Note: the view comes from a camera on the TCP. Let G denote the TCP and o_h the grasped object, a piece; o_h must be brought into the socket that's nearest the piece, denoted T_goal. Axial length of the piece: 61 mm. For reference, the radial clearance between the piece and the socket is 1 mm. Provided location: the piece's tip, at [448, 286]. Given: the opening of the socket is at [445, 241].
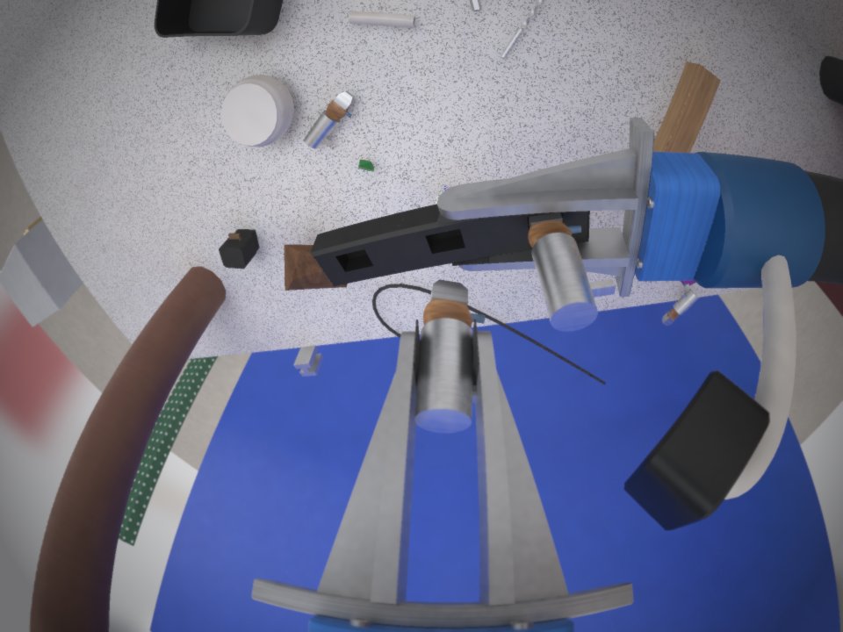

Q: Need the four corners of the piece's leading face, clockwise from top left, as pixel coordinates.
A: [439, 279], [460, 282], [457, 293], [437, 289]
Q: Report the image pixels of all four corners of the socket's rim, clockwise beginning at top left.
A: [425, 235], [460, 228], [465, 247], [432, 254]
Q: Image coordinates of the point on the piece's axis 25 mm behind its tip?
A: [447, 331]
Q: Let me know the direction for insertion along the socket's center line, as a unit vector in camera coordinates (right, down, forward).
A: [0.05, -0.79, 0.61]
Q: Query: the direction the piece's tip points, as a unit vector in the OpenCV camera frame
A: [0.08, -0.72, 0.69]
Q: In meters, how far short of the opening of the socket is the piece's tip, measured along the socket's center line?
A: 0.023 m
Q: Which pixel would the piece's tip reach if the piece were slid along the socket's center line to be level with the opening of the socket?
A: [448, 249]
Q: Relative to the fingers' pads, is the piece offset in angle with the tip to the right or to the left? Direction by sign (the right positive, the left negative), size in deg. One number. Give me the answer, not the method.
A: 2
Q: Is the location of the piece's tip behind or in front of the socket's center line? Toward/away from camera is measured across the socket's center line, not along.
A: Behind
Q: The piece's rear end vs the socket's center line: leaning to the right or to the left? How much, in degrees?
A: 1° left
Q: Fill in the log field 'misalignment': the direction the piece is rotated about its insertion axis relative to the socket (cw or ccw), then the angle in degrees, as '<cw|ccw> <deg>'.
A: cw 24
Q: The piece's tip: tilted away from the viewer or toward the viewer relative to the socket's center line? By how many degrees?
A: 6° away
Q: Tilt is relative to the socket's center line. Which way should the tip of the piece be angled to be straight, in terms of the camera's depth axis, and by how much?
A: Toward the camera, 6°
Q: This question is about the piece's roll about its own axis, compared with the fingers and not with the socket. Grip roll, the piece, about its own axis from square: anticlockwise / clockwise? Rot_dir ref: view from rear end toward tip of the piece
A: Clockwise
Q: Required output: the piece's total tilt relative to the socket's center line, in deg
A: 7
